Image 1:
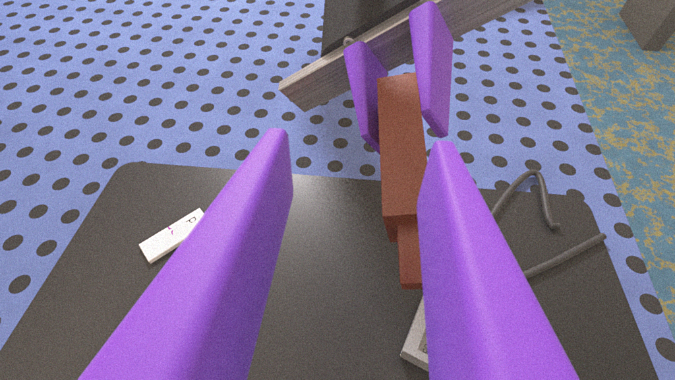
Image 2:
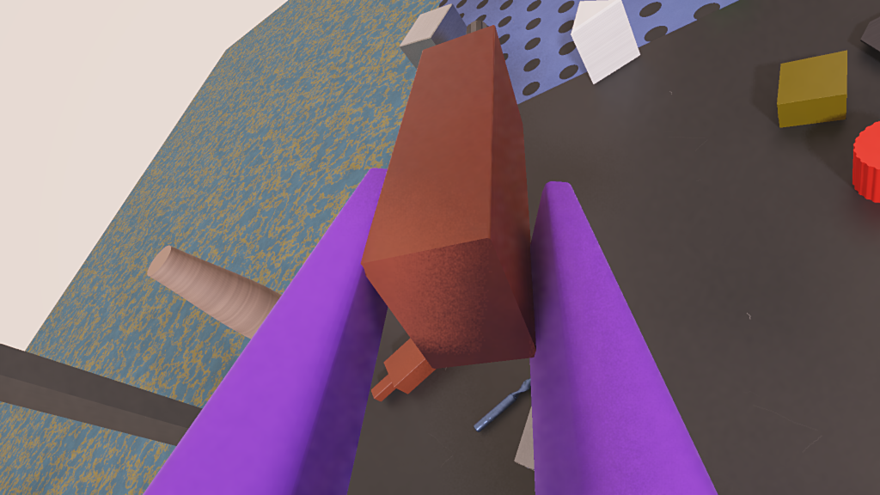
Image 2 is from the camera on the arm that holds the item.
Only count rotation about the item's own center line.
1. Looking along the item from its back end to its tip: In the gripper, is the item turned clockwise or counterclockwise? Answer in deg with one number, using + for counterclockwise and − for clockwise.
22
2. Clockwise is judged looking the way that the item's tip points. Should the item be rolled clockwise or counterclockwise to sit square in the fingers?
Clockwise
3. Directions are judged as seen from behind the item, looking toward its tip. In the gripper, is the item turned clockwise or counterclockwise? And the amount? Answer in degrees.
22° counterclockwise
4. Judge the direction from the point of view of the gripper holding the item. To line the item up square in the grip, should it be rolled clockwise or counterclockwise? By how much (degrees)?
22° clockwise
